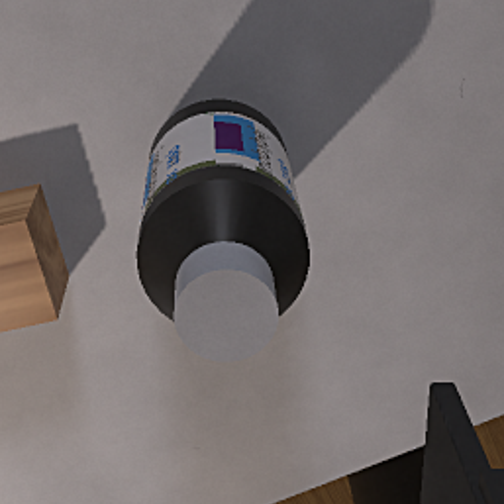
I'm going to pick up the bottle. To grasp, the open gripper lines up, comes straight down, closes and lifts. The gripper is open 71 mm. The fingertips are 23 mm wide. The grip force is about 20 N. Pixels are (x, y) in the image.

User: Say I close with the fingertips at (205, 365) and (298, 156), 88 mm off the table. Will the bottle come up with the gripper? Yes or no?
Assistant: Yes
